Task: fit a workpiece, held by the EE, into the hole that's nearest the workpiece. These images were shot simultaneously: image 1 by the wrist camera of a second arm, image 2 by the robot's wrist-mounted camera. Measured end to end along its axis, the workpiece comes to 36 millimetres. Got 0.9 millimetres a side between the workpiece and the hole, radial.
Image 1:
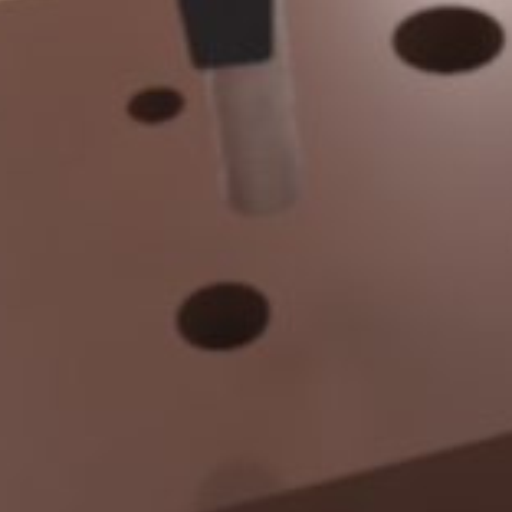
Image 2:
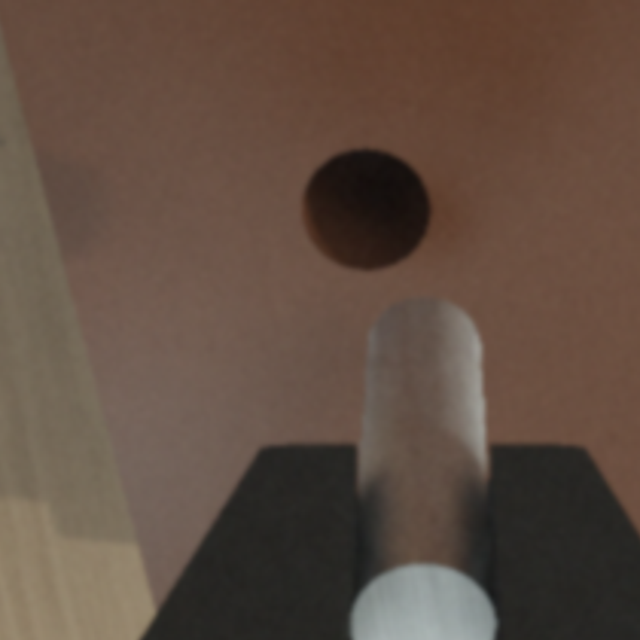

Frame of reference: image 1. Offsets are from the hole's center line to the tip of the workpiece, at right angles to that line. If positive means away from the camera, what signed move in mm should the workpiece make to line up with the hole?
-4.3 mm
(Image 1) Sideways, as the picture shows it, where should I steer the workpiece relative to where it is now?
Further left
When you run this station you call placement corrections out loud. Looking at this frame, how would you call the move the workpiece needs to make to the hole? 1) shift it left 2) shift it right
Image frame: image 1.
1
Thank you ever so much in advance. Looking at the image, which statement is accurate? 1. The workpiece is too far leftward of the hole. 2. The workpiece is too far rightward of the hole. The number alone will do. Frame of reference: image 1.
2
